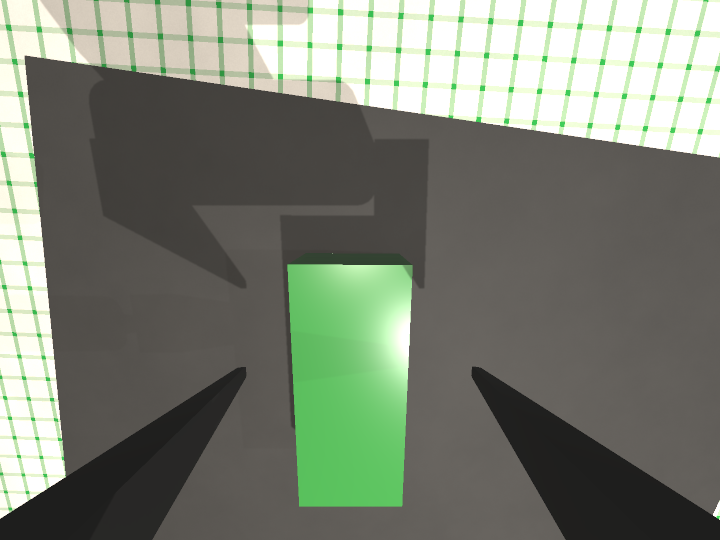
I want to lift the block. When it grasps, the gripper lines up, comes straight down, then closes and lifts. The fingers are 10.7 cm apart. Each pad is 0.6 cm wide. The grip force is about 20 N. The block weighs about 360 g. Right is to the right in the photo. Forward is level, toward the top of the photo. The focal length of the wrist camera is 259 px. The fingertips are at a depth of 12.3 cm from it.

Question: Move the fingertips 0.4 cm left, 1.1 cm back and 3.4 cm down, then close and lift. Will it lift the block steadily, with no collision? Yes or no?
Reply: Yes

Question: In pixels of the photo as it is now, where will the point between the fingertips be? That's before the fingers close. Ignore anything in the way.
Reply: (352, 355)

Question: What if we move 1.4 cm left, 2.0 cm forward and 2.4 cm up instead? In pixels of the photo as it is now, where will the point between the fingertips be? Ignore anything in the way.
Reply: (319, 357)

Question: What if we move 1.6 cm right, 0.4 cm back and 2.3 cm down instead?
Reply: (387, 354)
